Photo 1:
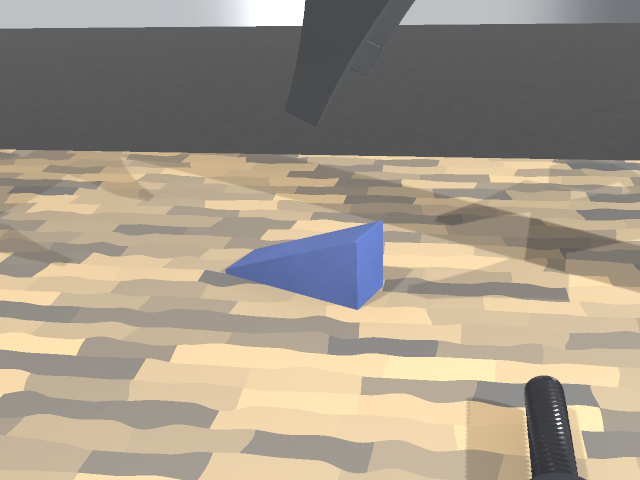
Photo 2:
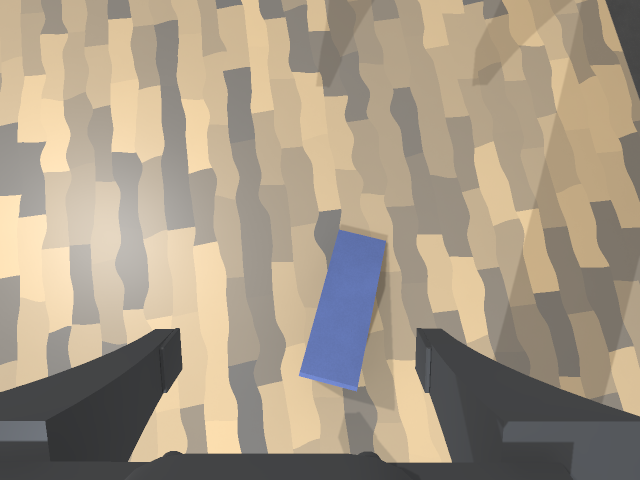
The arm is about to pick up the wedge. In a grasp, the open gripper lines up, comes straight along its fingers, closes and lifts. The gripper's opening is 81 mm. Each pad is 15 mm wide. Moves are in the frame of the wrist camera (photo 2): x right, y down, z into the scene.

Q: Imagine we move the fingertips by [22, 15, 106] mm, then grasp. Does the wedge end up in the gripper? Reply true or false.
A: true
